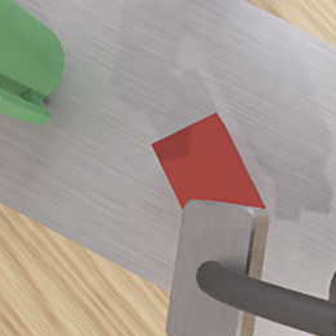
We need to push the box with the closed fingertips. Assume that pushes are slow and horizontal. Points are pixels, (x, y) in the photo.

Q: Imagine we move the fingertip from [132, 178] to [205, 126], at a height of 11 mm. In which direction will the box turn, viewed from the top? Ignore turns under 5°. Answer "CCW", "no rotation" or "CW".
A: CW
